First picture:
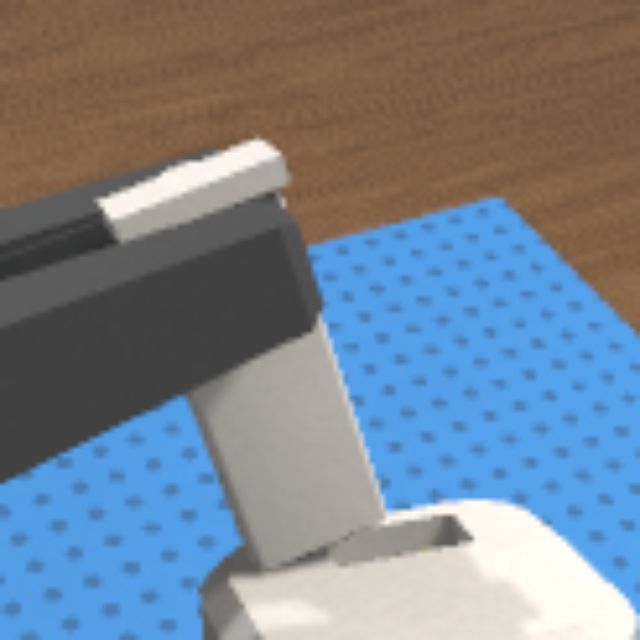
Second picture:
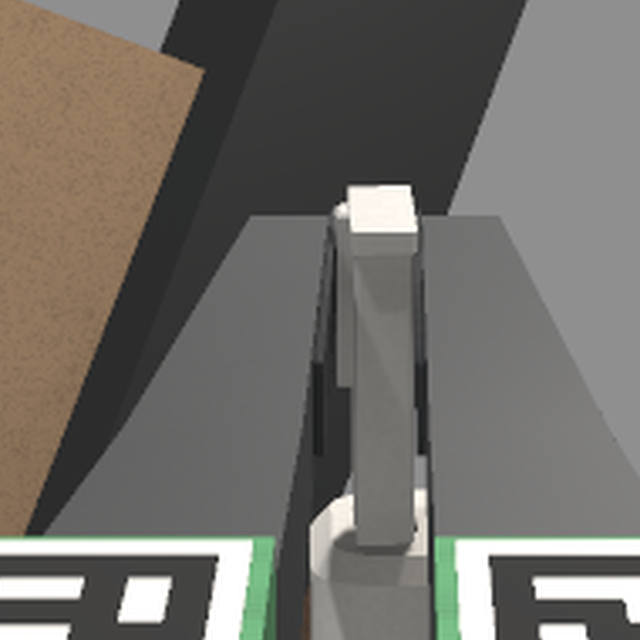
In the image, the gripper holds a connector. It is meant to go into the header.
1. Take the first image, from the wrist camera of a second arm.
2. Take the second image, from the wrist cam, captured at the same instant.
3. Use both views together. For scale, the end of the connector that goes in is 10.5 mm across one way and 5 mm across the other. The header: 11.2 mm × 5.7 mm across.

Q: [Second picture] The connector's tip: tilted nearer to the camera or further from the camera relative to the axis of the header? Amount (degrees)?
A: 14 degrees further
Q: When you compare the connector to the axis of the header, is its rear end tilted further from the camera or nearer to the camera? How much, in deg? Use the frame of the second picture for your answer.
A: 14 degrees nearer
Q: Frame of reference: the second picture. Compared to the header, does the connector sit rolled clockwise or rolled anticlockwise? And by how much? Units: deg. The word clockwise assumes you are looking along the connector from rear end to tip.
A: 0 degrees
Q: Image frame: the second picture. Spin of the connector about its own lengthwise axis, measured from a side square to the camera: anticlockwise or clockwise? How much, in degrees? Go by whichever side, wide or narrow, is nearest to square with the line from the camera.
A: 2 degrees anticlockwise
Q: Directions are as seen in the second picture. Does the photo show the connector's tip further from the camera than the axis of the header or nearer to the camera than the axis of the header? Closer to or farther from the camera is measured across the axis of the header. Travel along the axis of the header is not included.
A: Nearer
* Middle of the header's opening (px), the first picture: (396, 539)
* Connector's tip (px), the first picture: (317, 534)
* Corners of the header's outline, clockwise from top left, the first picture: (315, 538), (451, 512), (477, 541), (337, 568)
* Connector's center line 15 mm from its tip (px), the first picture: (253, 360)
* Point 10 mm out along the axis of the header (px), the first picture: (390, 417)
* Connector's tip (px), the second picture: (382, 518)
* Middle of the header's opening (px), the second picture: (384, 518)
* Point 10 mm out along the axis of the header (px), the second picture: (381, 408)
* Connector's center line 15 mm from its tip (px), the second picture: (382, 360)
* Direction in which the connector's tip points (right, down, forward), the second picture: [0.00, 0.98, 0.19]
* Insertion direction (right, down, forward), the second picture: [0.02, 1.00, -0.06]
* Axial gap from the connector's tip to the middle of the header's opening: 0.1 cm
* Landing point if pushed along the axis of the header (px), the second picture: (382, 535)
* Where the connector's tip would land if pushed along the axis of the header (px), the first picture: (318, 551)
